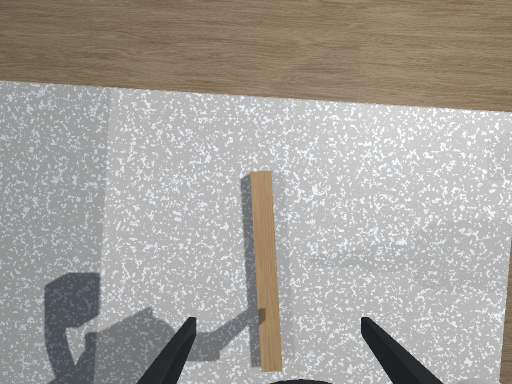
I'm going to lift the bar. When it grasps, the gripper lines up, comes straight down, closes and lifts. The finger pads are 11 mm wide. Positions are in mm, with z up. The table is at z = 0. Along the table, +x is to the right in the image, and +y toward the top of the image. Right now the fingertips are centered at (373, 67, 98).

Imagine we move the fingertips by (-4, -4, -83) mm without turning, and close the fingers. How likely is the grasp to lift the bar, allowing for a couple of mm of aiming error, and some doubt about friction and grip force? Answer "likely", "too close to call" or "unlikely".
too close to call
